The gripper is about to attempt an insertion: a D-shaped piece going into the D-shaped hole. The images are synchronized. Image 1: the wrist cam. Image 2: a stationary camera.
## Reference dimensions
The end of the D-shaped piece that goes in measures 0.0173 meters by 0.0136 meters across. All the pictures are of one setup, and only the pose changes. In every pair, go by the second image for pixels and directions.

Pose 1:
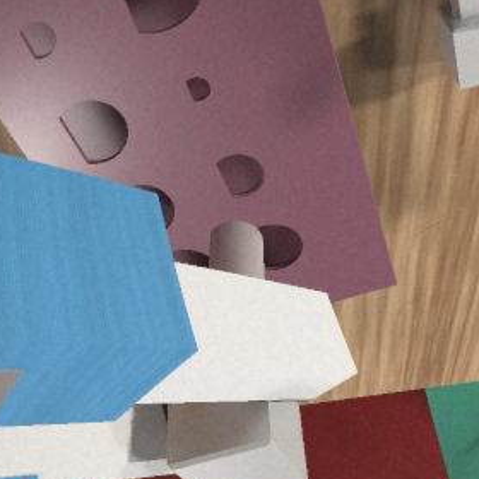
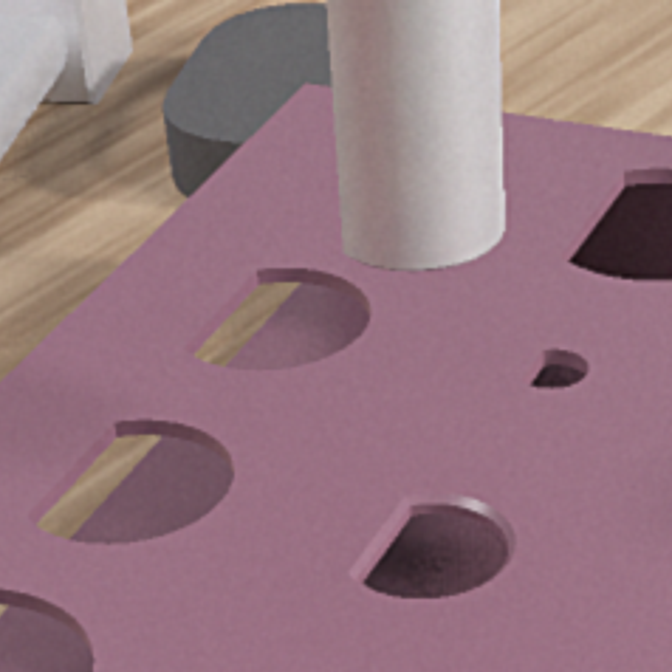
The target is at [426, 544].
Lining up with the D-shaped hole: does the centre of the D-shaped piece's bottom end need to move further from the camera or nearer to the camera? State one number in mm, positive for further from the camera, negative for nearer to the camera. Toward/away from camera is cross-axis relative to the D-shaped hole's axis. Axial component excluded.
-2.5
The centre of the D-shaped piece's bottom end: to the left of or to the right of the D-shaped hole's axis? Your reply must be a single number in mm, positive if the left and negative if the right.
-1.2
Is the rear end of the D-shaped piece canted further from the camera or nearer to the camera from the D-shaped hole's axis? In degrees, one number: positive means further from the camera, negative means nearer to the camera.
+3
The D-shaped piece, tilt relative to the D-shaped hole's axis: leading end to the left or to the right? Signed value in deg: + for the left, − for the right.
+1
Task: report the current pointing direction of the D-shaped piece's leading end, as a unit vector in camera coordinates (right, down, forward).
[0.04, 0.80, 0.60]
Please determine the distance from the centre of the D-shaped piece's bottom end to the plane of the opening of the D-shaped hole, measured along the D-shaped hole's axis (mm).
36.7

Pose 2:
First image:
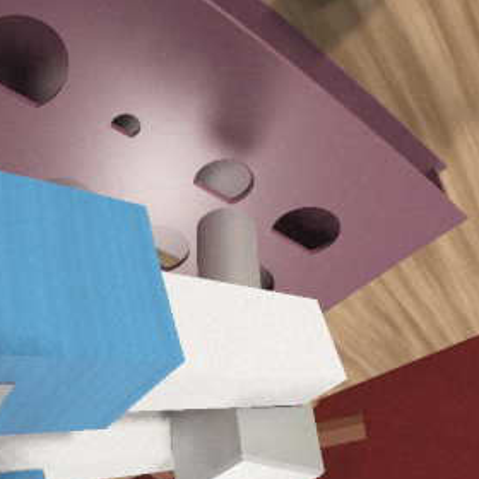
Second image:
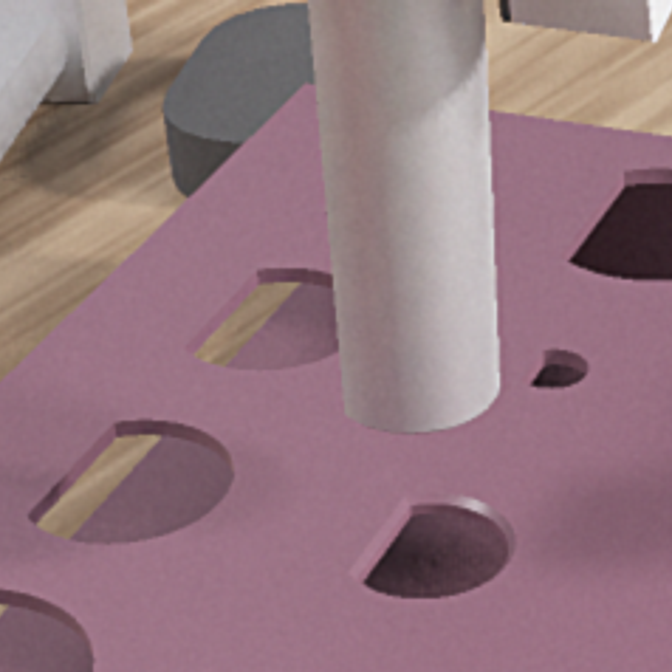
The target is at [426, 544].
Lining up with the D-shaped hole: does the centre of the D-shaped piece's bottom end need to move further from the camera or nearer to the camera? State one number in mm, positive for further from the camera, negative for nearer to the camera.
0.0
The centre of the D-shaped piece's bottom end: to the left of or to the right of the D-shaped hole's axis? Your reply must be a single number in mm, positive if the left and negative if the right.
0.0
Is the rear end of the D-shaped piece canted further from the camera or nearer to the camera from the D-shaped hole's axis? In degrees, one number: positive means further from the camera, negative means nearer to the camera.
0
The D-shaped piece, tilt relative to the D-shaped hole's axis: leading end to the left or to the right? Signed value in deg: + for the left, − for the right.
0
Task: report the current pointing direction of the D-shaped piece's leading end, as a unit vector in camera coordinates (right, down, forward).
[0.06, 0.77, 0.64]
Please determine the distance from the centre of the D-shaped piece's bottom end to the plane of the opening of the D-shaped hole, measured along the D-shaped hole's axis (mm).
19.9

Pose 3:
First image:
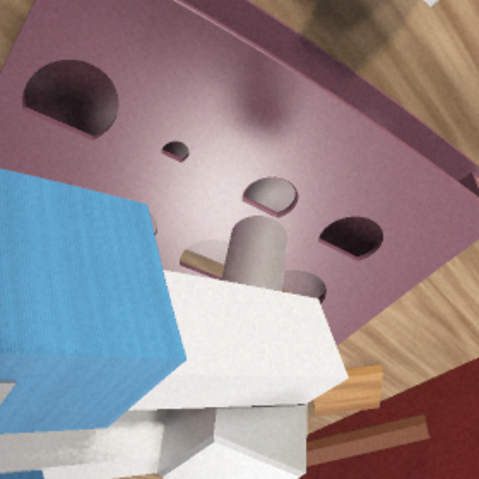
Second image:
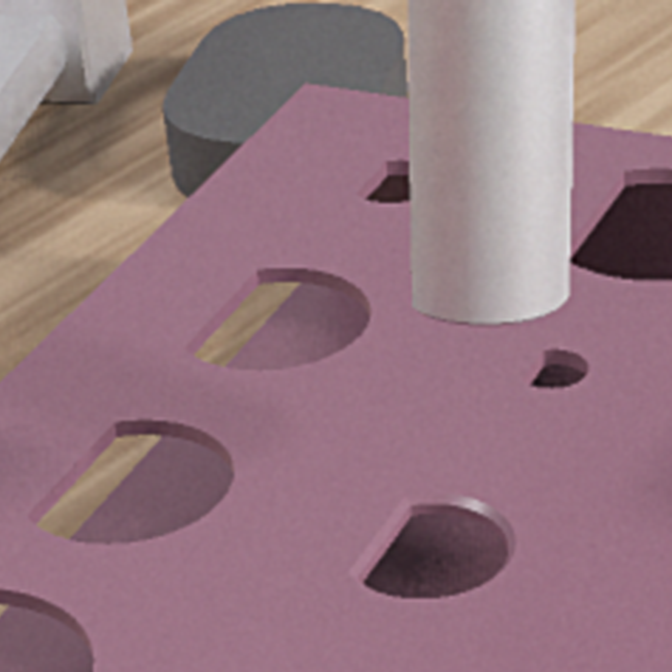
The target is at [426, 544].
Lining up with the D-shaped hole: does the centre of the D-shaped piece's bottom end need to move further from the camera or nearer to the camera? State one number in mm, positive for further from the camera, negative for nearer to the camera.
-6.0
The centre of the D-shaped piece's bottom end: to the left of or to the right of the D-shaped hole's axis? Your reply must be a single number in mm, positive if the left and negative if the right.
-7.7
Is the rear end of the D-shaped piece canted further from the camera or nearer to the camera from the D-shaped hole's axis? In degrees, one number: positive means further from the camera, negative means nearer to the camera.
+9
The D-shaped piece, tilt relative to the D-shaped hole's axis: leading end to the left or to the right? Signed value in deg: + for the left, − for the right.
+3
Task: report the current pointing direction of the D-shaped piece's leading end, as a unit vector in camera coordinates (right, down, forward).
[0.02, 0.86, 0.51]
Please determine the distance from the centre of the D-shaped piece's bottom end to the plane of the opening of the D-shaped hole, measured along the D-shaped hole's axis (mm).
27.1

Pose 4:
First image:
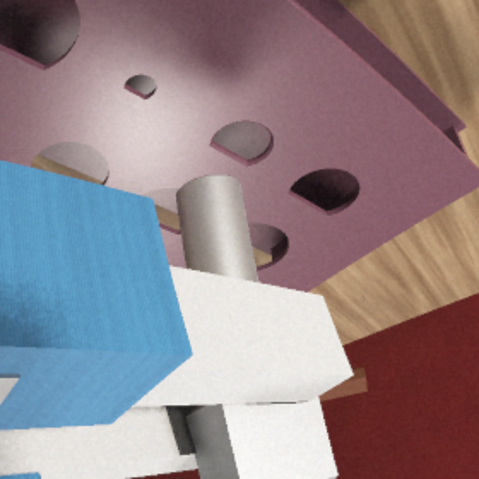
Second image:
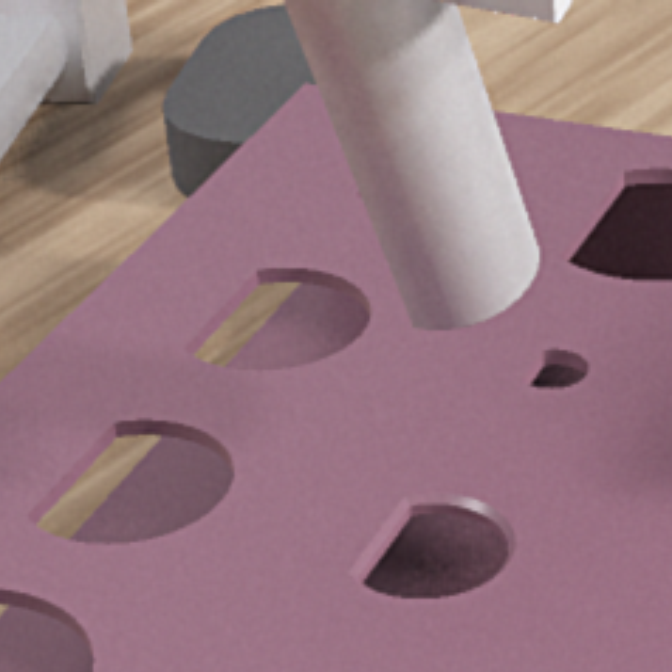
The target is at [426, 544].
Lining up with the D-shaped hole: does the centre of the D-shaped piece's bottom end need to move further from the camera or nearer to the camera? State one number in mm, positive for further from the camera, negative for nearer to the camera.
-12.9
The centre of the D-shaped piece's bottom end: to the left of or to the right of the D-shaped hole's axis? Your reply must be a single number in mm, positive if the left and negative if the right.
-5.5
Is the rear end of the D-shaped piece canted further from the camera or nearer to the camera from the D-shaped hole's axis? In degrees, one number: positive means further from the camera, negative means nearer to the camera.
-10
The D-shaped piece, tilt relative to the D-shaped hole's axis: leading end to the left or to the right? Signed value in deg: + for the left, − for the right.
-14
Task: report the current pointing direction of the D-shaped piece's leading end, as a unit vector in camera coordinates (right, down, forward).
[0.29, 0.62, 0.73]
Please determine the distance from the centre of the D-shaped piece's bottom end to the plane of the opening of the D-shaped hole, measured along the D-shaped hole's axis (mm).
25.5

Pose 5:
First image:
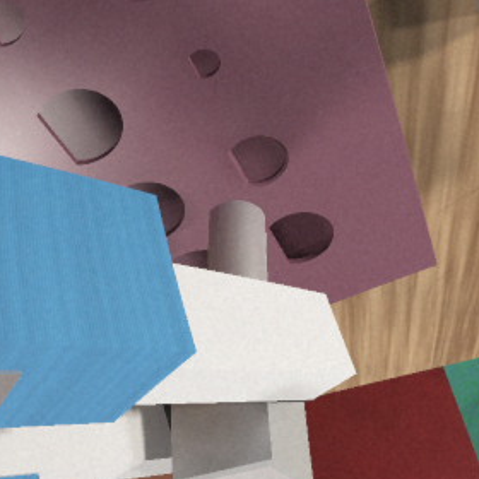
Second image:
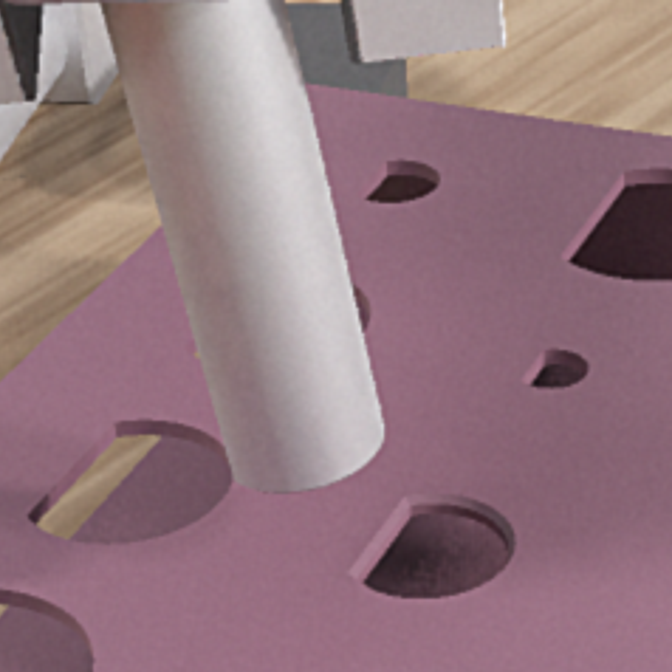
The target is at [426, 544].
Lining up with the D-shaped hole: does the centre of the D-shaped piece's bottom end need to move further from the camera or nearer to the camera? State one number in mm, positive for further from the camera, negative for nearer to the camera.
+0.1
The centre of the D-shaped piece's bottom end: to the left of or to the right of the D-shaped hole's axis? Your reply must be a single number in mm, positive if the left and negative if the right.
+12.2
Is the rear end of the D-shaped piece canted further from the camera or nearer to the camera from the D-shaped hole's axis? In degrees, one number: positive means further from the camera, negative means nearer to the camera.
+2
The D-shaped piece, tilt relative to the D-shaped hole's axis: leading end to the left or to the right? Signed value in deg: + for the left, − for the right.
-7
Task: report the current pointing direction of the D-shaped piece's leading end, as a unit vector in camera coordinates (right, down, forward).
[0.19, 0.77, 0.61]
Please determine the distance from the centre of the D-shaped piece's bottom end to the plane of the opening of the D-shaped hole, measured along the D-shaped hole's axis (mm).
13.8

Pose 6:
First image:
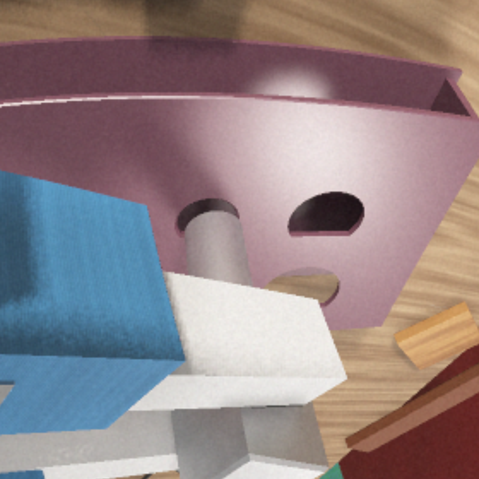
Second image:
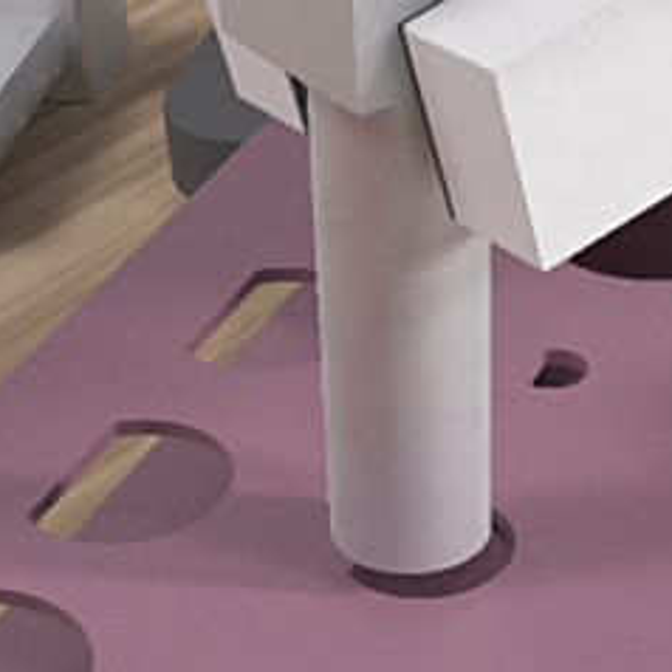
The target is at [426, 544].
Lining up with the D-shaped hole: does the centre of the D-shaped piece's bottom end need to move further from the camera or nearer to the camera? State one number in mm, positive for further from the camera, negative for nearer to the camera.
+1.0
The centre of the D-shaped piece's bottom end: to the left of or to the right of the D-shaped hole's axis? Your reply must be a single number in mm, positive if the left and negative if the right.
+1.6
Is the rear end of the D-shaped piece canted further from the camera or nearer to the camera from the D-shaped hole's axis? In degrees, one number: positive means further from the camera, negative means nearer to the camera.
+1
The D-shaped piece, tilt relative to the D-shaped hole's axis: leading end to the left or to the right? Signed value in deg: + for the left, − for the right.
+2
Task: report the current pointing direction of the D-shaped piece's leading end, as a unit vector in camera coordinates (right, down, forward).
[0.02, 0.79, 0.62]
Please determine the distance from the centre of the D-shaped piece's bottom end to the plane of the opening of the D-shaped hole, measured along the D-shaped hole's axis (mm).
2.7
